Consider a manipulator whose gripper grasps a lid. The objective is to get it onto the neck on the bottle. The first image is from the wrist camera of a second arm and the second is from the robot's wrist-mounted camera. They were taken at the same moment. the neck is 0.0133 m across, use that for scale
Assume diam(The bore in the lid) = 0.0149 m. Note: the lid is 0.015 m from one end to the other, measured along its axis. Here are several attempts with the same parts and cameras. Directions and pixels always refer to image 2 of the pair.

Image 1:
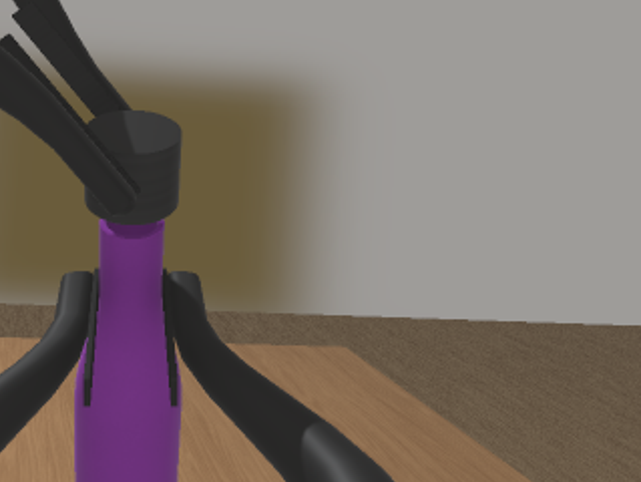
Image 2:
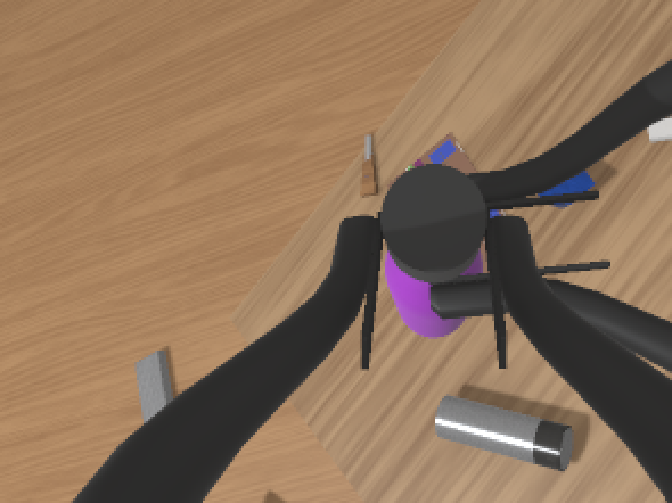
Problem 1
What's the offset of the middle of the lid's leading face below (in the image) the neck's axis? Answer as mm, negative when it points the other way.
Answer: 0
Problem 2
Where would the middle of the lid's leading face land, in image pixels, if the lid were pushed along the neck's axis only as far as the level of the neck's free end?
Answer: [433, 236]

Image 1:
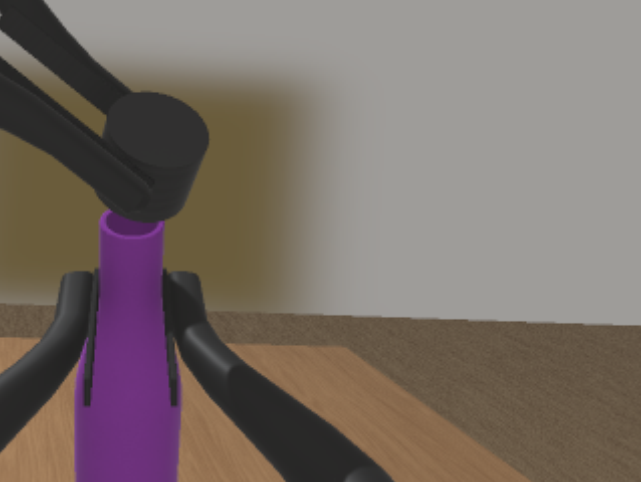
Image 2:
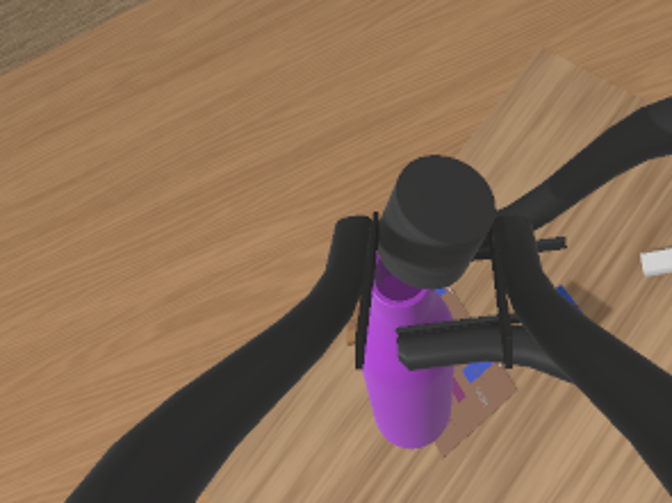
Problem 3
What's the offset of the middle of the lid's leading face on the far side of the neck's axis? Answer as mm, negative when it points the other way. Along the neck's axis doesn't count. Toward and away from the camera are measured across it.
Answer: 1
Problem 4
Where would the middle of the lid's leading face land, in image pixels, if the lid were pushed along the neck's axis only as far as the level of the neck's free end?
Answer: [423, 265]

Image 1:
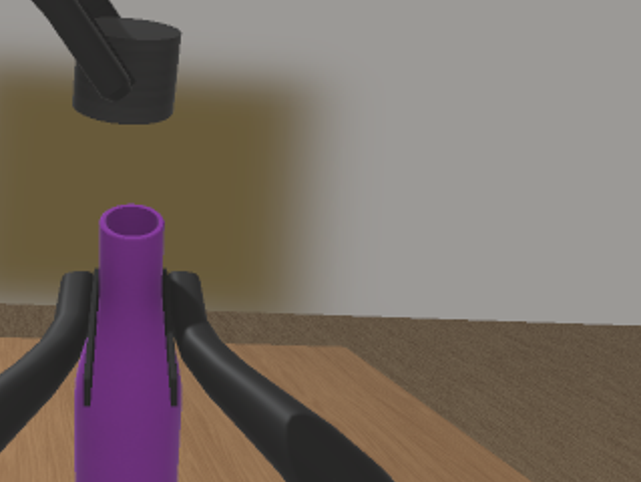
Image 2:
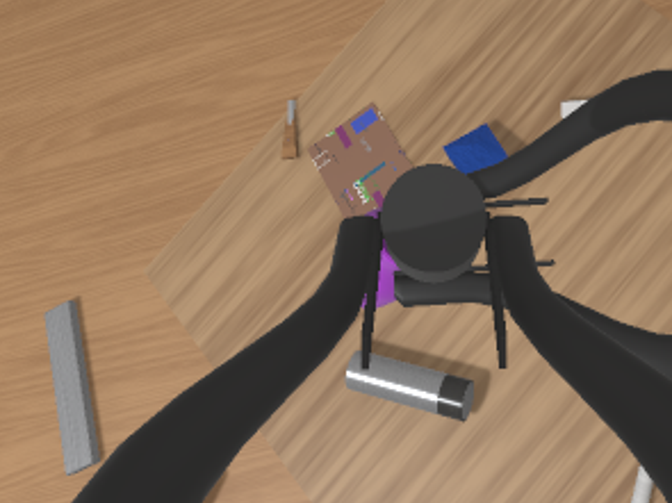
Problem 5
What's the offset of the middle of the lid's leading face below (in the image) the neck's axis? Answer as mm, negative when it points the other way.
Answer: 2
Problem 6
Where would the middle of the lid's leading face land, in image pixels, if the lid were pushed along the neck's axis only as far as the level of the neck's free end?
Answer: [418, 244]

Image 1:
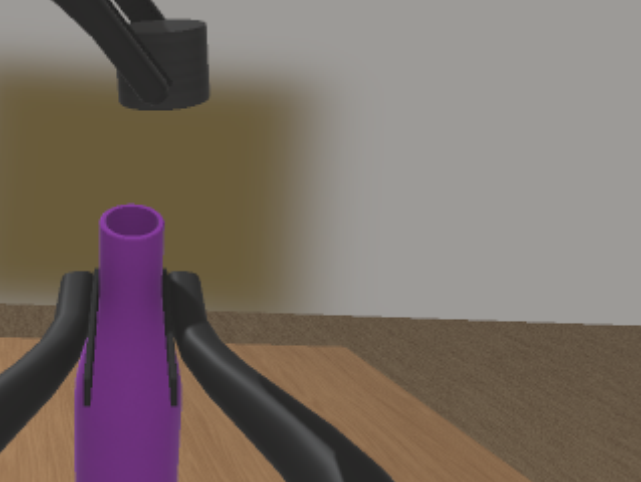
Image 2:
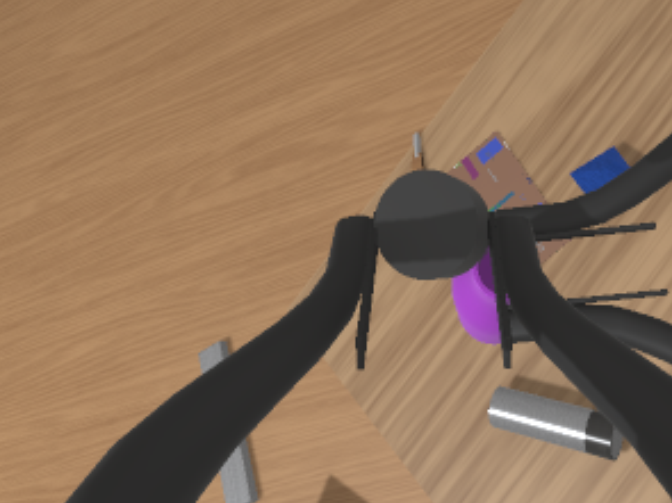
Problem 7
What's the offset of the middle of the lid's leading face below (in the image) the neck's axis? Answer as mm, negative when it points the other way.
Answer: -5
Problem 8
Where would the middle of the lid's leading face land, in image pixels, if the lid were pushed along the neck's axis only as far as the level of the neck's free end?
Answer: [446, 242]

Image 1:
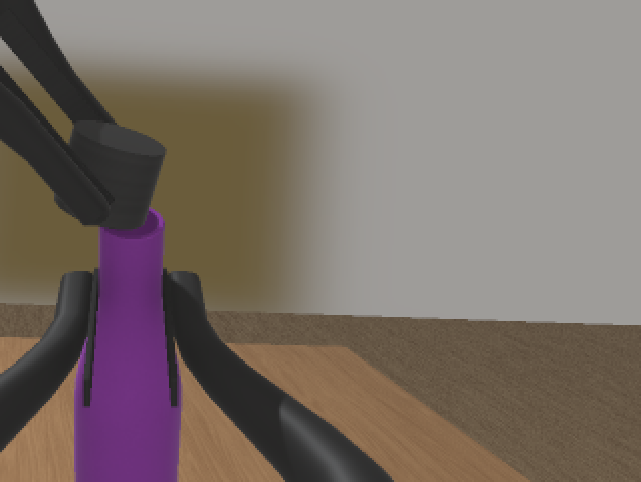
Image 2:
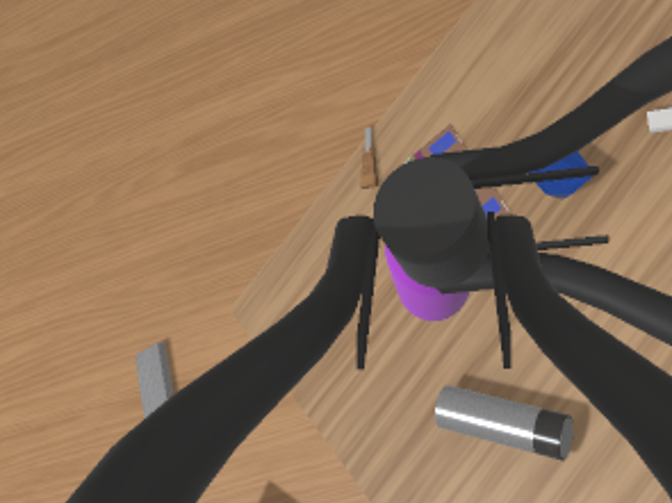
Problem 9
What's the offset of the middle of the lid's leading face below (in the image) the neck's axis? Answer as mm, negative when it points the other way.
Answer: 7
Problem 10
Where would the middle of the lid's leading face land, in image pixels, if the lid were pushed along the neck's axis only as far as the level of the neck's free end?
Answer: [442, 242]
